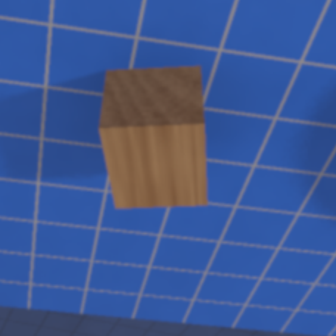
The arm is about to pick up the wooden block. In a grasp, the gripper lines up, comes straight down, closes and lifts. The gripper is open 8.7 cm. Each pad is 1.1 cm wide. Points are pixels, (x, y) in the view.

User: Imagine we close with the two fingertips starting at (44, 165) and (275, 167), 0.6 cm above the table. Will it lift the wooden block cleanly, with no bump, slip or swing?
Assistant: No.
